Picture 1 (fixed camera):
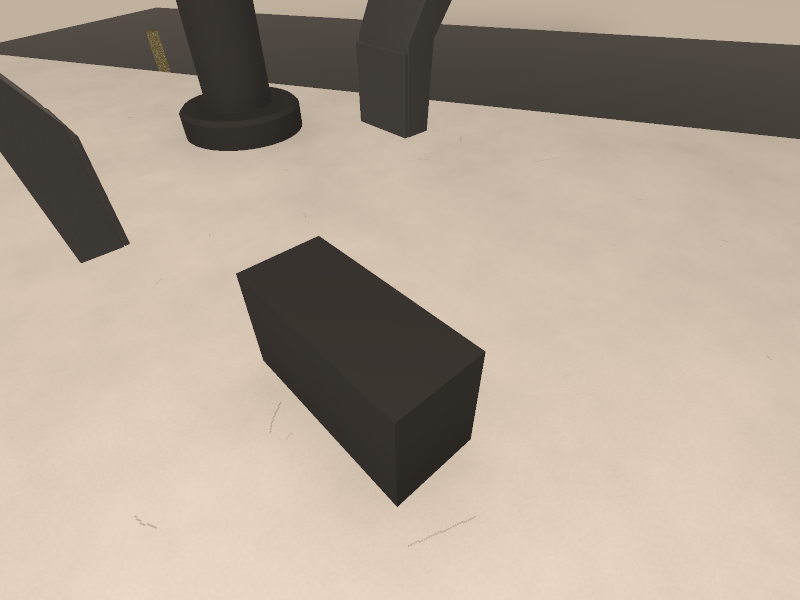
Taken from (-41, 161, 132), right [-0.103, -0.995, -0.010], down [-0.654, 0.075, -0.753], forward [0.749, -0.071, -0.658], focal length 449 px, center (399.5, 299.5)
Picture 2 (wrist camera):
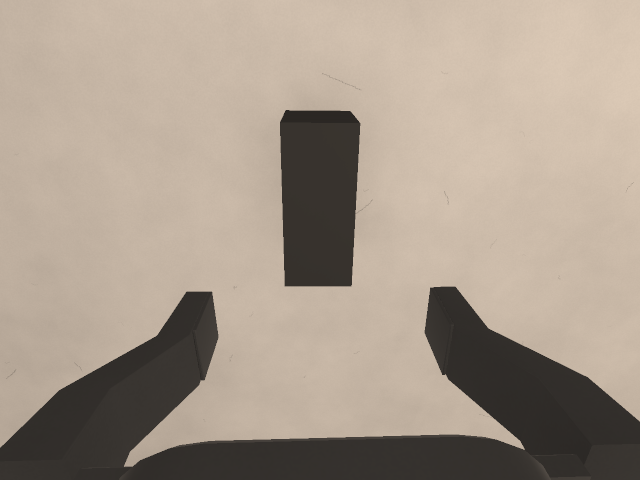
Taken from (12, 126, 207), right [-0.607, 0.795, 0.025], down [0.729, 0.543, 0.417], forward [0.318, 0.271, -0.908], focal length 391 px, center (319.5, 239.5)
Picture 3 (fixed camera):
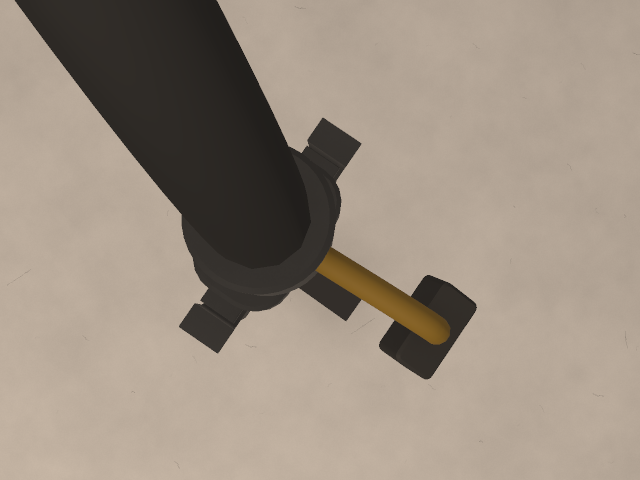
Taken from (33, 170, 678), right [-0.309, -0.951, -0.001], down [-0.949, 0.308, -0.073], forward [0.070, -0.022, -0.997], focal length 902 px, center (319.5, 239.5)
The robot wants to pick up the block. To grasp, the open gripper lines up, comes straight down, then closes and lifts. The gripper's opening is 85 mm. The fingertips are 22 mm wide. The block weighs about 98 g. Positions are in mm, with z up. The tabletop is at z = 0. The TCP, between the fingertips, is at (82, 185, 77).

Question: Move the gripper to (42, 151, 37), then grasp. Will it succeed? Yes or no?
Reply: Yes

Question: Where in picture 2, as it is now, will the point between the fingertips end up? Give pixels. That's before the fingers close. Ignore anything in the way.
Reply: (314, 160)

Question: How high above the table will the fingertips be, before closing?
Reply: 37 mm

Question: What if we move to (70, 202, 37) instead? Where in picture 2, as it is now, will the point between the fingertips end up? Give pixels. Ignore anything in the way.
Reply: (360, 265)

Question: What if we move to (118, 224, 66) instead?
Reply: (339, 387)
